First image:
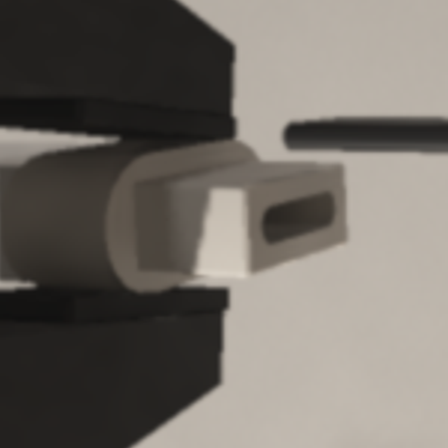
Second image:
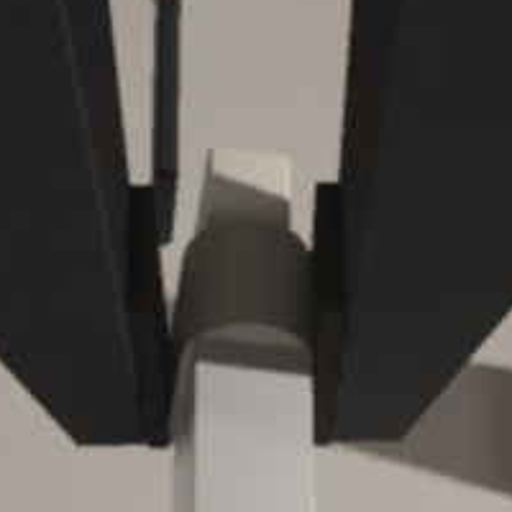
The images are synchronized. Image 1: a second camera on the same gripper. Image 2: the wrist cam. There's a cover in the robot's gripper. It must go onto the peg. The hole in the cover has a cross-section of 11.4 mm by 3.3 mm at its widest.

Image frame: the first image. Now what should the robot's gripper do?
Twist the cover 2° counterclockwise, as seen from its back end. Shift the cover 0.0073 m up in the image and 0.0009 m farther from the camera. Then slide it straight on.
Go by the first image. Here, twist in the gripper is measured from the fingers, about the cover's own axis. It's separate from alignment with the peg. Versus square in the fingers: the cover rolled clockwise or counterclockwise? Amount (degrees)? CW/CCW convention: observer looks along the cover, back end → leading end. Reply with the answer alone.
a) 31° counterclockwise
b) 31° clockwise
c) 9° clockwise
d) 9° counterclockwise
c
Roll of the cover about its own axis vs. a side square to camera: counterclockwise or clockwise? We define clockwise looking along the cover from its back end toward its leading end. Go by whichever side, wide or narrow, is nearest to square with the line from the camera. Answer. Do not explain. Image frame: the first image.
Clockwise
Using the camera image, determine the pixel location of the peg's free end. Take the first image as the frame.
[312, 132]
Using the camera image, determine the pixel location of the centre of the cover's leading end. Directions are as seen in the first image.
[300, 217]
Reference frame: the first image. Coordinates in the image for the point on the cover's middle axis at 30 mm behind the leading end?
[20, 206]
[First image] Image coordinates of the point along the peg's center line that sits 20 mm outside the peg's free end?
[121, 130]
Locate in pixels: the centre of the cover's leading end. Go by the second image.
[236, 211]
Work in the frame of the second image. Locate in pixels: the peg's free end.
[163, 213]
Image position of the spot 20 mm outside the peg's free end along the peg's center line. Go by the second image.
[159, 388]
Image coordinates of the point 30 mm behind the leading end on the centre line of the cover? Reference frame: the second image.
[237, 482]
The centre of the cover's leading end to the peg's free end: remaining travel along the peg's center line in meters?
0.0003 m
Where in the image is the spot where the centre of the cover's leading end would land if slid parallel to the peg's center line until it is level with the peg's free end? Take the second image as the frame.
[236, 208]
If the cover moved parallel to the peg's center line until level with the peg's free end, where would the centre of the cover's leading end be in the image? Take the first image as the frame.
[303, 217]
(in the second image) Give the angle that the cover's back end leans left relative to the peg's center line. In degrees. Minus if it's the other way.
0
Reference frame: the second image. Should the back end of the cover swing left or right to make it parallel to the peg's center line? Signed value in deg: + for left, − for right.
0
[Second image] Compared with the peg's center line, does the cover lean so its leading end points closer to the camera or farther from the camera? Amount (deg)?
0°
